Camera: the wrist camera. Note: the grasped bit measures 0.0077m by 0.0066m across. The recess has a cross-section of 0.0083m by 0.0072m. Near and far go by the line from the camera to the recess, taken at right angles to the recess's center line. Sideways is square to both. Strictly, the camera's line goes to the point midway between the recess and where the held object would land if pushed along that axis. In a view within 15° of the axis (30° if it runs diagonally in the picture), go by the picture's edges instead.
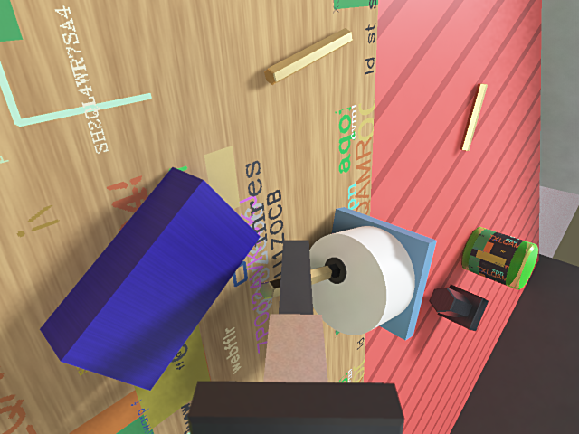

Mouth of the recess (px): (334,270)
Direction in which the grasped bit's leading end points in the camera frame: [0.52, -0.02, 0.85]
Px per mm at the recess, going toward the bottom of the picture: 1.9
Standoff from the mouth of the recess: 6.7 mm
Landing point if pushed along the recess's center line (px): (334,269)
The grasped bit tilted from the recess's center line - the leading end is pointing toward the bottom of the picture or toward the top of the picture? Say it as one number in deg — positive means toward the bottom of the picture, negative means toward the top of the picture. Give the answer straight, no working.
1.1
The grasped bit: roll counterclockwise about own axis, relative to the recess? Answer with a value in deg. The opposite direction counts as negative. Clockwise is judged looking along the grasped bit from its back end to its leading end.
0.0
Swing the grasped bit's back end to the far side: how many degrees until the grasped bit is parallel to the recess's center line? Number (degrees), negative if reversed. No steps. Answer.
15.1
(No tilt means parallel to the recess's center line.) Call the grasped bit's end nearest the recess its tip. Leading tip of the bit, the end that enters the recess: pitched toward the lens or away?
Away
